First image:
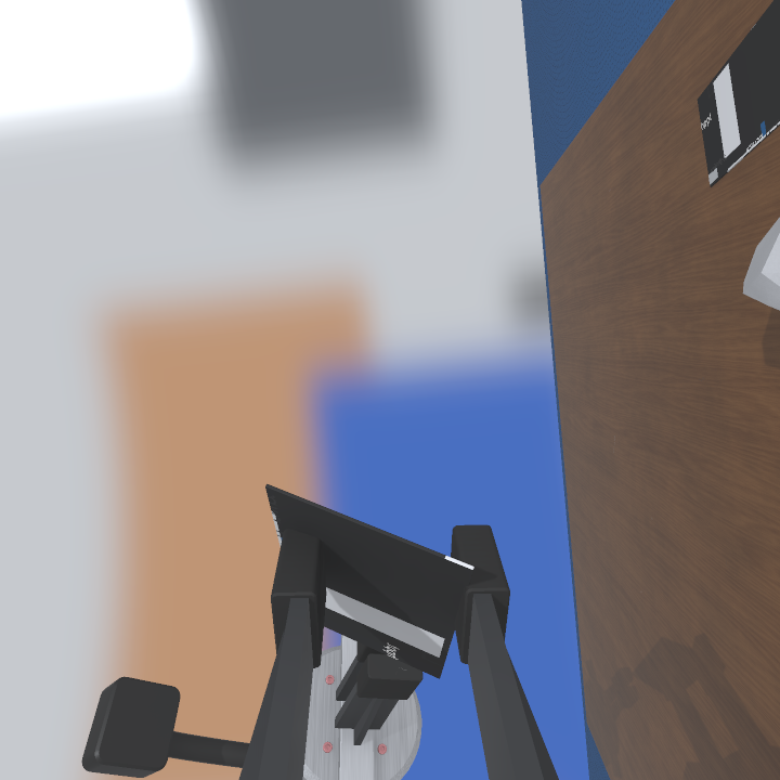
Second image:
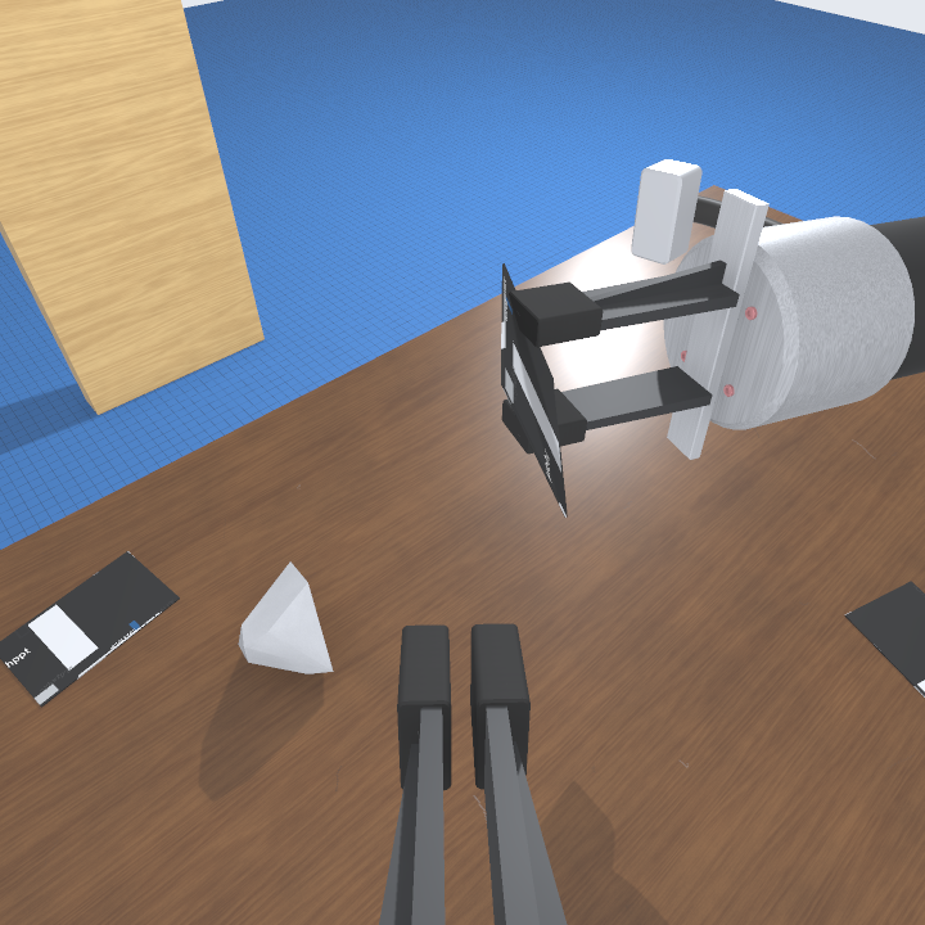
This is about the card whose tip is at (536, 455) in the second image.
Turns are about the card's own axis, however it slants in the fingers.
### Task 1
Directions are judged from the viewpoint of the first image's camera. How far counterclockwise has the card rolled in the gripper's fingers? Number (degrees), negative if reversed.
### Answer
-25
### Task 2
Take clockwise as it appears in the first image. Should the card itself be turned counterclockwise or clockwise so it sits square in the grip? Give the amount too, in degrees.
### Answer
25 degrees counterclockwise
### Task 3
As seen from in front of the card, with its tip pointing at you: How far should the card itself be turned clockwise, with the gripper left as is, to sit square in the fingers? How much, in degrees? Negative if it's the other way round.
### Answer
+25
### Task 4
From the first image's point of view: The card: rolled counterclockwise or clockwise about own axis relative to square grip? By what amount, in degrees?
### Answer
25 degrees clockwise
